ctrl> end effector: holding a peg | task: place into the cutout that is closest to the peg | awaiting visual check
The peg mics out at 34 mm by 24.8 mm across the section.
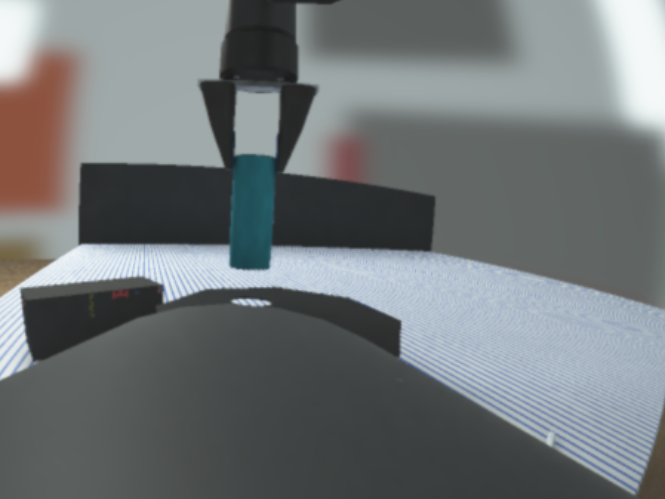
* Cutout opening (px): (251,301)
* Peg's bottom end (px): (249,267)
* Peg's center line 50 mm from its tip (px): (252,207)
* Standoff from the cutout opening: 26.2 mm
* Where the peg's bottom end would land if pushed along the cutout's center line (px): (247,298)
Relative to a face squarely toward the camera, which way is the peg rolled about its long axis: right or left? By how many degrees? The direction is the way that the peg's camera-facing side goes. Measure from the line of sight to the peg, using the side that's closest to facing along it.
0°
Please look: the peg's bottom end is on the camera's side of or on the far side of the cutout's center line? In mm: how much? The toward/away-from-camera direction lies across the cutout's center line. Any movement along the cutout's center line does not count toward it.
Hard to tell from this view: probably between 9.0 mm to the camera's side and 11.0 mm to the far side. A closer look or another angle would help.
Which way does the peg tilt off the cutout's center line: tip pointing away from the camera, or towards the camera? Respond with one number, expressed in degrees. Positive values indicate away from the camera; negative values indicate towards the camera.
0
